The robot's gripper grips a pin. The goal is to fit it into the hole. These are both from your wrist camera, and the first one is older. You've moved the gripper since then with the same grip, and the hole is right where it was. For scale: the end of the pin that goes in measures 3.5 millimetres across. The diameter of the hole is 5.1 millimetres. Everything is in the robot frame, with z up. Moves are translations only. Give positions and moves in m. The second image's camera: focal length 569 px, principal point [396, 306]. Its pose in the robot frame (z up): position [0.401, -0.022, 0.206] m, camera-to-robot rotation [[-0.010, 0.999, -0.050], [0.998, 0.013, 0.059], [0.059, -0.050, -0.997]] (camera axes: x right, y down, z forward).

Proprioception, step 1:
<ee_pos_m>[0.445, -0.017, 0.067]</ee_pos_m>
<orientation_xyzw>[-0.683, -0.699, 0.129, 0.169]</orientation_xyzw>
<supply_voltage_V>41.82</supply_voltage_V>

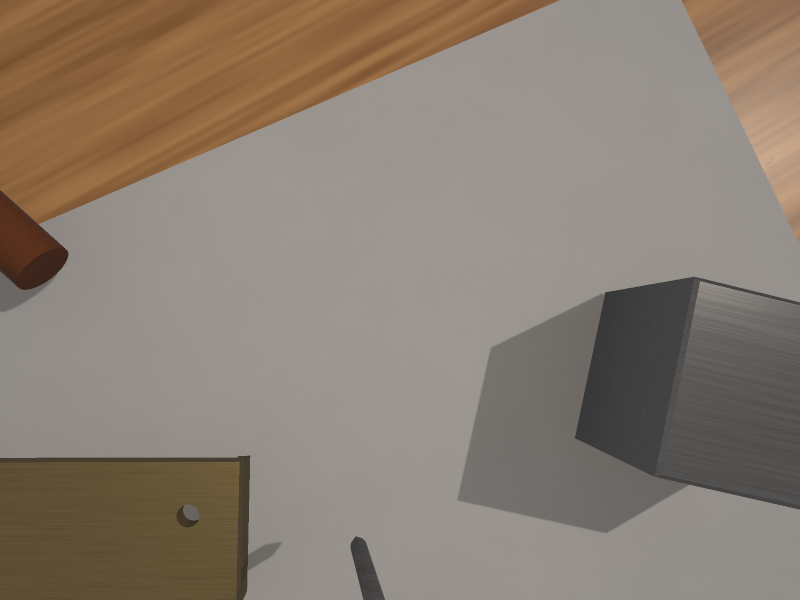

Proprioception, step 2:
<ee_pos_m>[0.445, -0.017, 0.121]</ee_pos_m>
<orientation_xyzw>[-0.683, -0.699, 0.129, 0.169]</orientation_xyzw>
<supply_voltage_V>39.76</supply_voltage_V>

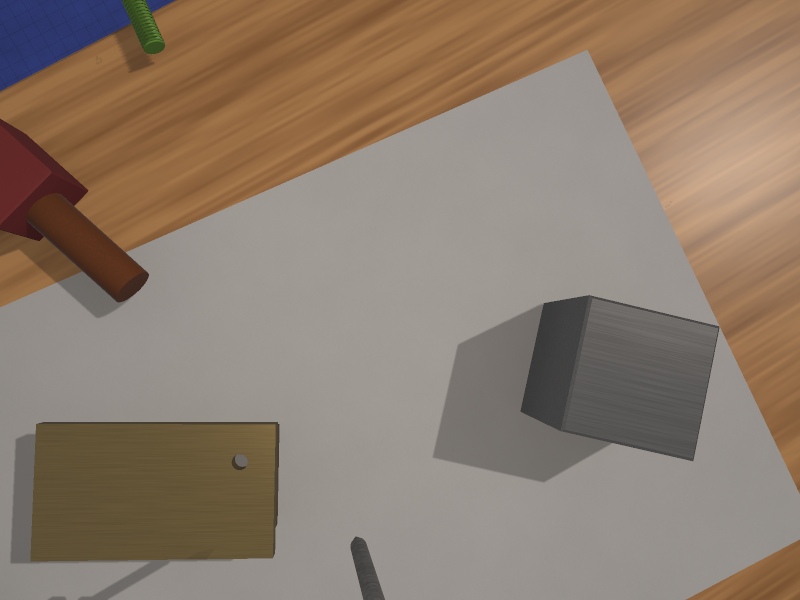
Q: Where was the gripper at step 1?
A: [0.445, -0.017, 0.067]
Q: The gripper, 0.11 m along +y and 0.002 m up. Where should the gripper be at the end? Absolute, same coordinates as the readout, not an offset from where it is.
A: [0.445, 0.093, 0.123]
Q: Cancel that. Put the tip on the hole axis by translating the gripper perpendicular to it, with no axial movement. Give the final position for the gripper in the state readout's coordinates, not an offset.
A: [0.441, -0.055, 0.121]
